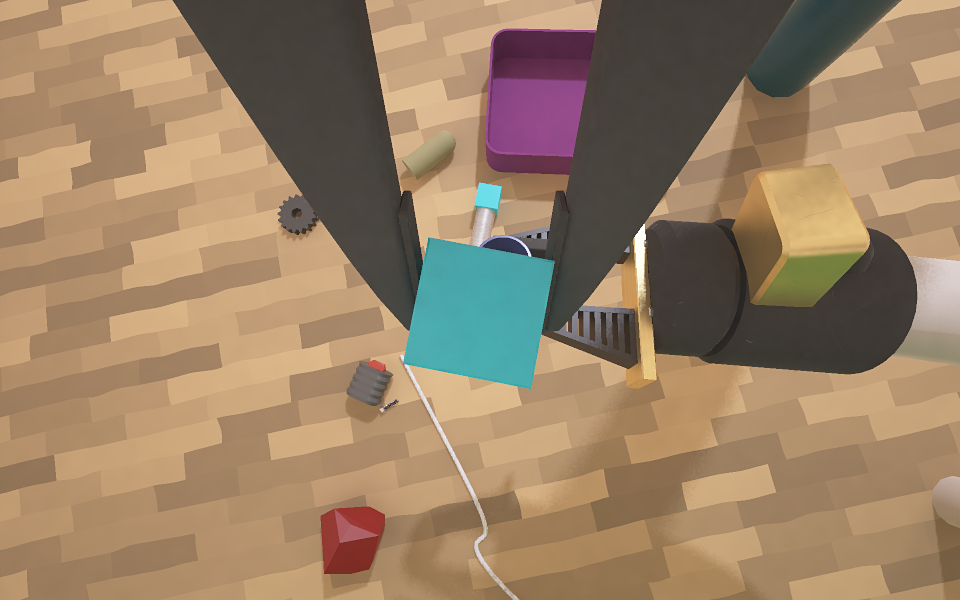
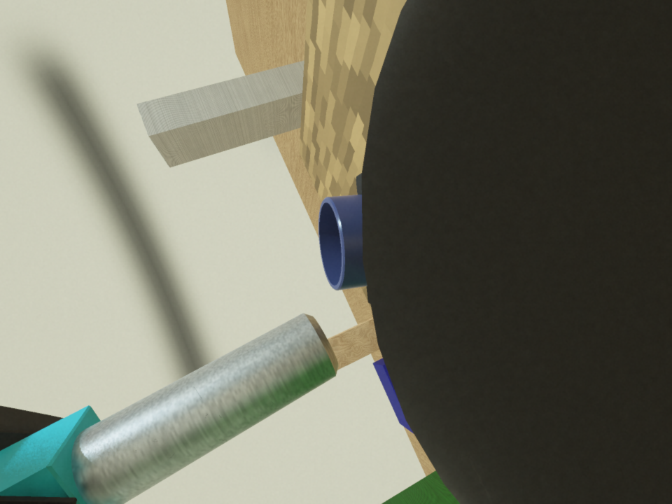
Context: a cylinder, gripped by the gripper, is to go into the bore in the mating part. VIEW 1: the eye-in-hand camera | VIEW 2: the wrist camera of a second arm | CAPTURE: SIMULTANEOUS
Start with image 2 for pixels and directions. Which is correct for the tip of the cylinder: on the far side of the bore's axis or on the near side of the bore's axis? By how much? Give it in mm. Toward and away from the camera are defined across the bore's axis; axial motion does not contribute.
far side, 10.8 mm
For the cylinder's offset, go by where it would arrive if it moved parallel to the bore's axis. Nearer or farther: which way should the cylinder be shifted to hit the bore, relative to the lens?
Nearer
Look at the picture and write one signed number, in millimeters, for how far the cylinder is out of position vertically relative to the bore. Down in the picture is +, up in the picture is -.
+26.8 mm
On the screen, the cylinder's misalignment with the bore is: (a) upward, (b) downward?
(b) downward
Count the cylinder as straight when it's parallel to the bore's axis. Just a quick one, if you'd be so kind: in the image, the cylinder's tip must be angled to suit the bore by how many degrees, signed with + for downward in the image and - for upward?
+19.0°
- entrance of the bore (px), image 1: x=503, y=259
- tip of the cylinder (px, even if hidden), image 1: x=483, y=316
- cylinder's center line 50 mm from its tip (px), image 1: x=482, y=314
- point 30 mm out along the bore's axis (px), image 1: x=507, y=222
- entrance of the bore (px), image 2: x=329, y=244
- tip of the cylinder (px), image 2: x=324, y=340
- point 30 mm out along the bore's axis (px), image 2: x=214, y=256
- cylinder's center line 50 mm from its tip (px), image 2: x=155, y=436
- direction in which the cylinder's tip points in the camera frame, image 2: [0.87, -0.43, 0.25]
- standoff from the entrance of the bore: 2.8 mm
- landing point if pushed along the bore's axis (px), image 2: x=333, y=339
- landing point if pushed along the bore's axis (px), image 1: x=483, y=318
